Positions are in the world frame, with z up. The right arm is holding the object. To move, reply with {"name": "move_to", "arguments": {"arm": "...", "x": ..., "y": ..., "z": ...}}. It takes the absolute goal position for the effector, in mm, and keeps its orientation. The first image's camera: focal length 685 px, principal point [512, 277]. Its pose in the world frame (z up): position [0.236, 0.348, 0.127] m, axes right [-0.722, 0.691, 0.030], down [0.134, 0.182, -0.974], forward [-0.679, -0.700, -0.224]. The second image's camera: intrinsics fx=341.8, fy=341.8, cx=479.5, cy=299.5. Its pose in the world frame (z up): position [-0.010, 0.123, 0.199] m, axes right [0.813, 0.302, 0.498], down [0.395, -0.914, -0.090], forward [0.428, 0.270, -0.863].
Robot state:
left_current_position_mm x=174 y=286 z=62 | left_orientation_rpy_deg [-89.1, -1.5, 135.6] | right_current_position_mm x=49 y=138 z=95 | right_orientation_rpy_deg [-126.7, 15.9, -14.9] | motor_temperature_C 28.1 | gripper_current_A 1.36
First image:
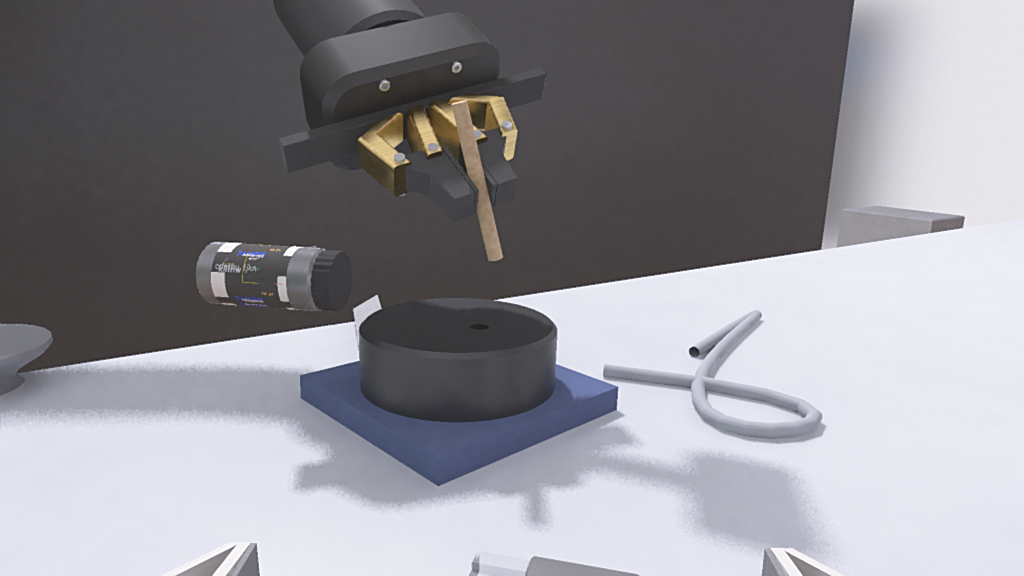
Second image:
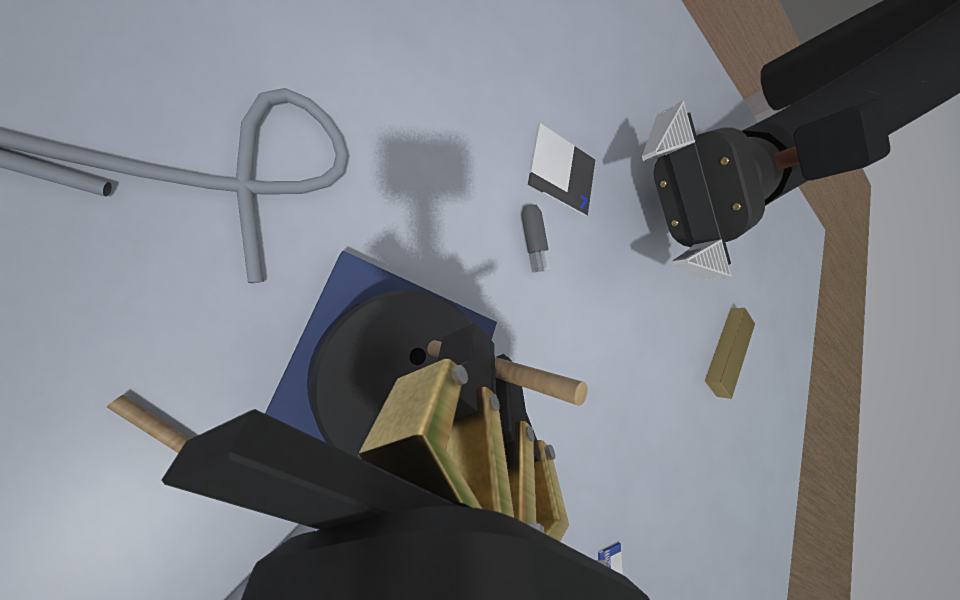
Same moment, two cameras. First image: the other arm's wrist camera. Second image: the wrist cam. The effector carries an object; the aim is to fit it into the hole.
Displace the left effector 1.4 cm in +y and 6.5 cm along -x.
{"name": "move_to", "arguments": {"arm": "left", "x": 109, "y": 300, "z": 62}}
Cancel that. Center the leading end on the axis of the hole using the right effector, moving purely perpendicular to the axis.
{"name": "move_to", "arguments": {"arm": "right", "x": 55, "y": 135, "z": 95}}
